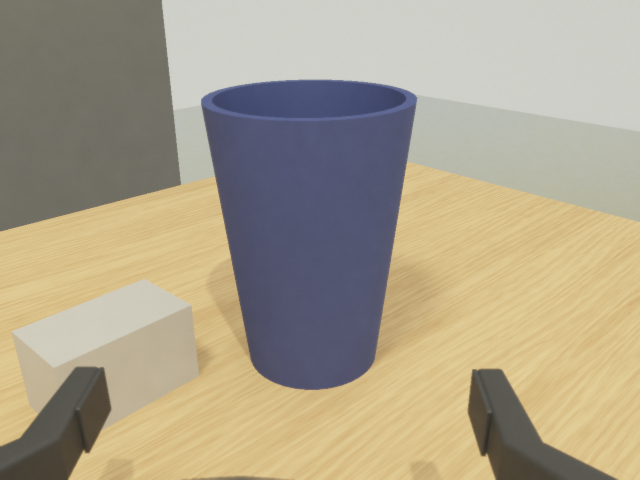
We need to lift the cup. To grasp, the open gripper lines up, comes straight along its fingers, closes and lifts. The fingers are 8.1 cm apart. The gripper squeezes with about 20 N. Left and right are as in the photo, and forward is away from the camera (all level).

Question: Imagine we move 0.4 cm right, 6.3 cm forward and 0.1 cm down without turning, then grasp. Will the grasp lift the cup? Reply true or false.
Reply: false

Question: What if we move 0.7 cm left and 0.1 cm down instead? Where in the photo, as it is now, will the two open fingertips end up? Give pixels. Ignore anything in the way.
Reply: (79, 392) and (438, 394)
